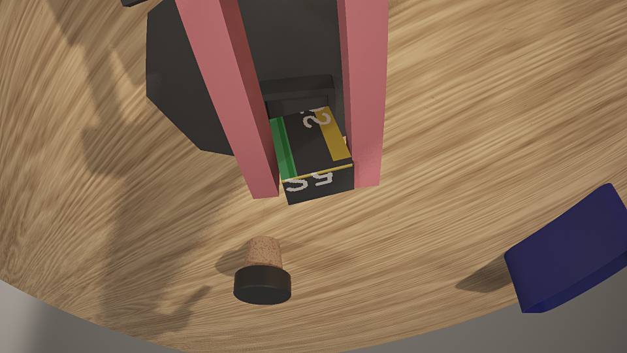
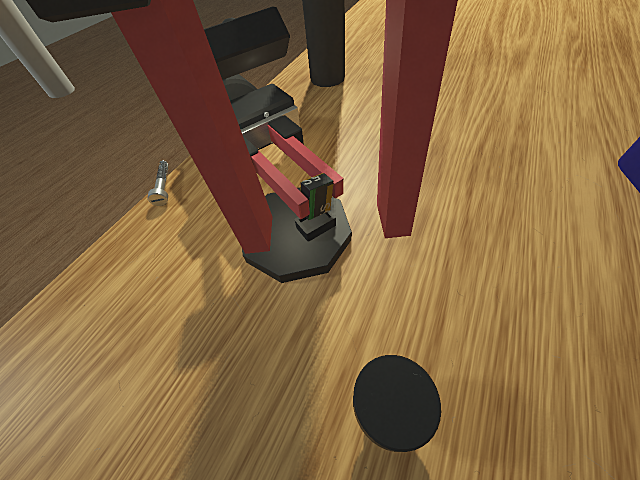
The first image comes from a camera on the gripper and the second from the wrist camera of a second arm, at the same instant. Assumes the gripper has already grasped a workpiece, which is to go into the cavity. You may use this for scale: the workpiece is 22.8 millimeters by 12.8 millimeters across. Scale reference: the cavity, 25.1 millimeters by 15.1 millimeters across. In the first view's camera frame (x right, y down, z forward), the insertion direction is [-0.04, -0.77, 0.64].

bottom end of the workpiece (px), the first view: (301, 125)
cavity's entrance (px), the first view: (297, 112)
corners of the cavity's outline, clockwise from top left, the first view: (264, 101), (327, 94), (329, 124), (270, 130)
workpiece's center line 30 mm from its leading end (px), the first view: (318, 181)
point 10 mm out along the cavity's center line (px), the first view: (298, 128)
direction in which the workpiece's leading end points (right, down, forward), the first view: [-0.21, -0.74, 0.64]
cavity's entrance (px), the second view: (315, 218)
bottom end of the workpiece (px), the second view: (315, 211)
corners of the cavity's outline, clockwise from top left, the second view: (298, 219), (321, 206), (331, 216), (307, 230)
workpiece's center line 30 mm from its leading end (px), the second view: (317, 183)
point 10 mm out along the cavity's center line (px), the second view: (313, 210)
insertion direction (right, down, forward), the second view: [0.07, 0.59, 0.80]
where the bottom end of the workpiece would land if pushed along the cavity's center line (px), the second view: (316, 217)
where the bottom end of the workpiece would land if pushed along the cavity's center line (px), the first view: (300, 112)
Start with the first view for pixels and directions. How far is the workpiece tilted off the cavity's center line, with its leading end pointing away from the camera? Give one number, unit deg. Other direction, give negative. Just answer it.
1
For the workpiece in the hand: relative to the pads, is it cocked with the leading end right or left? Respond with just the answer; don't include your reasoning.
left
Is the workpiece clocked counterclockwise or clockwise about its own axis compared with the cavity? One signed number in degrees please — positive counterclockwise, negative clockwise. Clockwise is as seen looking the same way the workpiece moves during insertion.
2
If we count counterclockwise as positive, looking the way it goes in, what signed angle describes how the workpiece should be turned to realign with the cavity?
-2°
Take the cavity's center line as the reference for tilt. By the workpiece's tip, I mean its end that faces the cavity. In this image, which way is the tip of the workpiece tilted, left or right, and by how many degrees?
Left, 10 degrees
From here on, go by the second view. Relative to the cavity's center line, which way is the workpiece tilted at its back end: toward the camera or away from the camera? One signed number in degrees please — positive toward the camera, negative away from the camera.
-5
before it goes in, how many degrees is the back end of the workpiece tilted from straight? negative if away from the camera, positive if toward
-5°
